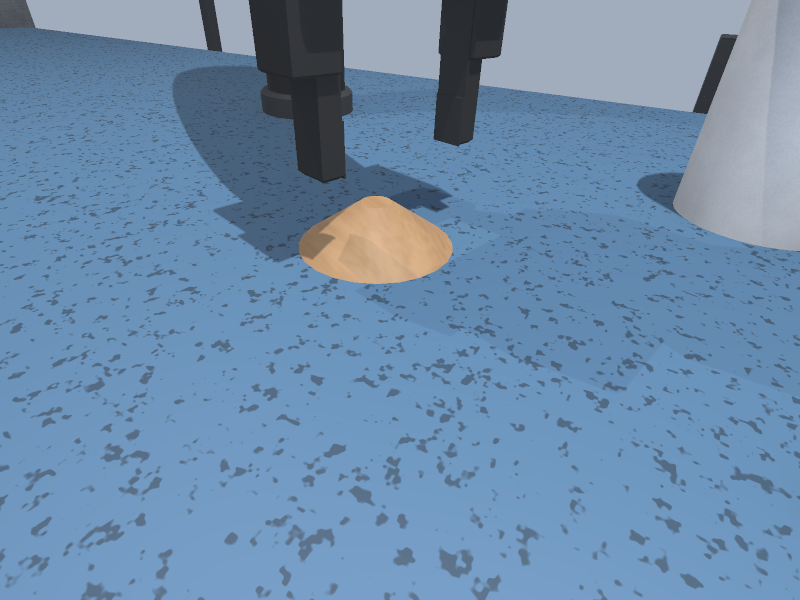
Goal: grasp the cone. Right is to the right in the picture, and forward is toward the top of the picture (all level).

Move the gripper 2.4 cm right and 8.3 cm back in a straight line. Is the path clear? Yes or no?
Yes
